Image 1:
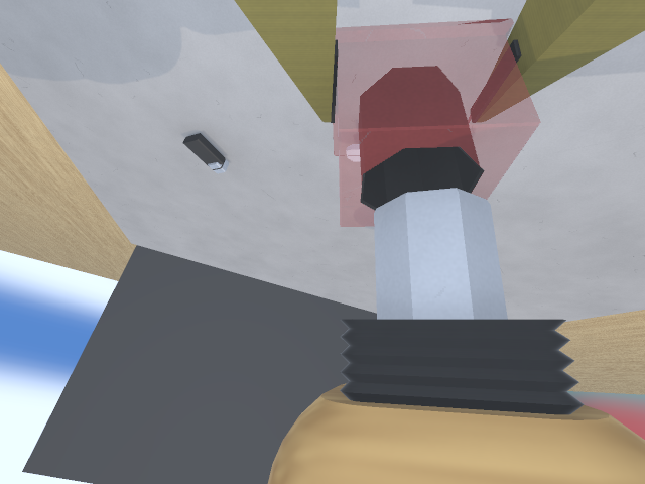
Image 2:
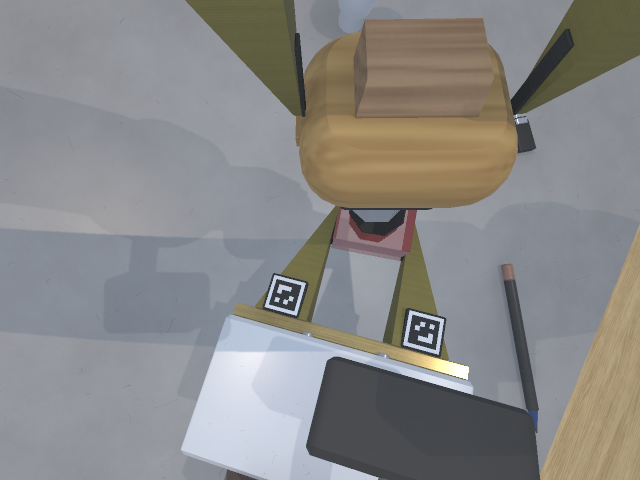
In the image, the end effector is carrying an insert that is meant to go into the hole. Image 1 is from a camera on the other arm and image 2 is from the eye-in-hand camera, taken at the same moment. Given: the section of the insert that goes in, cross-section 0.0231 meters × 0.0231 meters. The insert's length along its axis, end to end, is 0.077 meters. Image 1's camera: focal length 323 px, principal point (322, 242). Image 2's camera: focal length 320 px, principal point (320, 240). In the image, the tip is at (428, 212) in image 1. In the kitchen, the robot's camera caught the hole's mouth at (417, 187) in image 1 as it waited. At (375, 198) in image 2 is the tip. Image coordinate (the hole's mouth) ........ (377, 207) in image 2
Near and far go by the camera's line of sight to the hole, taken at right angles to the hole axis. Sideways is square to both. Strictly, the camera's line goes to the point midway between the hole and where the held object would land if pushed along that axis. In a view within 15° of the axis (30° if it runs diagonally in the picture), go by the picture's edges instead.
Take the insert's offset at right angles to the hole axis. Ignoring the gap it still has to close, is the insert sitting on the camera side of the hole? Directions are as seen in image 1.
No
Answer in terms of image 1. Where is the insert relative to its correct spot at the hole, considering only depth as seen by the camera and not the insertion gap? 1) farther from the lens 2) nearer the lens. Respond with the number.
1
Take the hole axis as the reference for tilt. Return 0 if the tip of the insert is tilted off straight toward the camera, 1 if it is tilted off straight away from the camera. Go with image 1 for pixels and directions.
0
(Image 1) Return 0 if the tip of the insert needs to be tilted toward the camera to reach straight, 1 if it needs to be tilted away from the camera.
1
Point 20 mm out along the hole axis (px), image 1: (430, 271)
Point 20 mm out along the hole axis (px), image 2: (383, 195)
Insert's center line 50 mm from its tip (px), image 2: (399, 127)
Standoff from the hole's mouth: 5 mm
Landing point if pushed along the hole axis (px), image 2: (374, 201)
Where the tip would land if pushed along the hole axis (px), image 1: (425, 194)
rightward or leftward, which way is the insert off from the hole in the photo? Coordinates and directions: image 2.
leftward
